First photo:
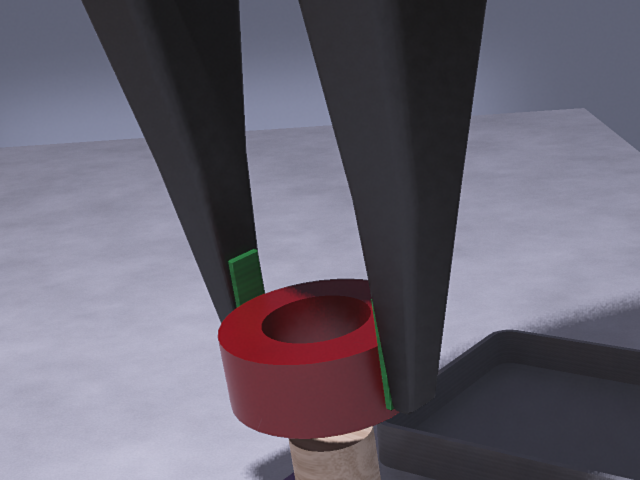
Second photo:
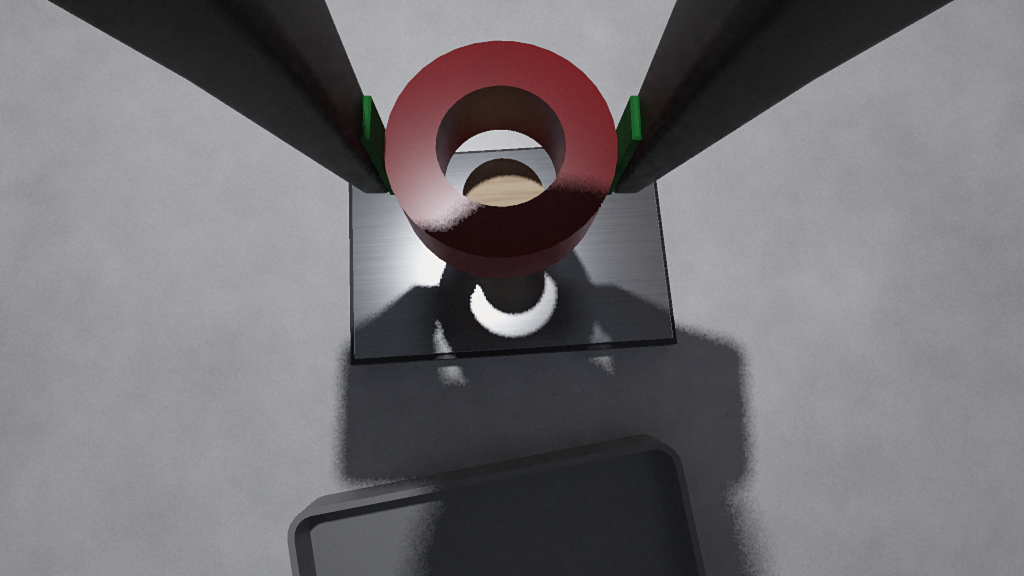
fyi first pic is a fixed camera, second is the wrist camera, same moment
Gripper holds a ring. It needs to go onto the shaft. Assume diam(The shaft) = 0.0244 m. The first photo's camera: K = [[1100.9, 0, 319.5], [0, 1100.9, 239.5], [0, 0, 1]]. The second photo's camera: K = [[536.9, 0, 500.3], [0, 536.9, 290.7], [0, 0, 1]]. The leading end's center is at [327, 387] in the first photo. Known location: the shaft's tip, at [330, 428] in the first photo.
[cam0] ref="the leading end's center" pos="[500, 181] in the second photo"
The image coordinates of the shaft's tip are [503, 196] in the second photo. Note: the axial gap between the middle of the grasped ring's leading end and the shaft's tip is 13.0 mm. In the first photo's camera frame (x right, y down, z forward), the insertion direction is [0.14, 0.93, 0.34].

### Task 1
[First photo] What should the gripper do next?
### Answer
It's lined up and straight, so slide it straight on.
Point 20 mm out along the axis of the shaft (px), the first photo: [320, 366]
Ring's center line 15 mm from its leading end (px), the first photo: [319, 339]
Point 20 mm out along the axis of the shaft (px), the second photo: [503, 168]
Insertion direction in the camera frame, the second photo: [0.00, 0.19, 0.98]
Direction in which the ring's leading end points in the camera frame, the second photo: [0.00, 0.19, 0.98]
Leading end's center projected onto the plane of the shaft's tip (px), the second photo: [500, 198]
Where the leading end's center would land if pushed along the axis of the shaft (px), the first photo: [333, 428]
